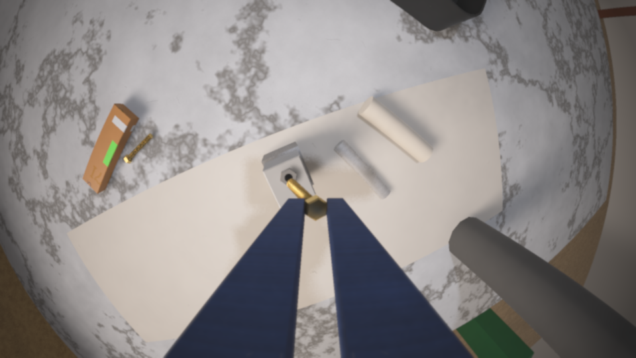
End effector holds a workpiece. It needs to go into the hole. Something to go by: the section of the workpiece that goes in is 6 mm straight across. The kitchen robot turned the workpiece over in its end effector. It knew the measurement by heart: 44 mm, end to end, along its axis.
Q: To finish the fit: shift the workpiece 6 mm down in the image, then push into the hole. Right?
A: Not yet. Tilt the workpiece's back end 12° left, pivoting on its tip. Then make that move, and slide it straight in.

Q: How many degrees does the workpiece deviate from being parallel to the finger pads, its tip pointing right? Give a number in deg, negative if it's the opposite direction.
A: -20

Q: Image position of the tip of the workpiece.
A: (291, 183)

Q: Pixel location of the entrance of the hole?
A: (288, 177)

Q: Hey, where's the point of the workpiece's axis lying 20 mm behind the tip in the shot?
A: (301, 193)

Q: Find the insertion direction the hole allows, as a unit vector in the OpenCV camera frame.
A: [-0.15, -0.25, 0.96]

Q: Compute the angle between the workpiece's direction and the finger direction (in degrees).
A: 20

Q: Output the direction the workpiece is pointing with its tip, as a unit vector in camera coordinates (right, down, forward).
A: [-0.35, -0.23, 0.91]

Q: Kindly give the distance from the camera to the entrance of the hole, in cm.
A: 18.4 cm

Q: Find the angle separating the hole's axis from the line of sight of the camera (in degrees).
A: 15

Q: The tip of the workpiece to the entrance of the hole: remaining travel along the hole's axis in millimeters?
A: Can't tell exactly when looking along the axis: roughly 31 to 50 mm. A look from the side would help.

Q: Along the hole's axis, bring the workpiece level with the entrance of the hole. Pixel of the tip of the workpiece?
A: (288, 169)

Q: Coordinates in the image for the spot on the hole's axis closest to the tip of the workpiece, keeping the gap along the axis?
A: (291, 193)

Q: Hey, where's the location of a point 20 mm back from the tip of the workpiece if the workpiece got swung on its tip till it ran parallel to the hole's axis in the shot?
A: (293, 194)
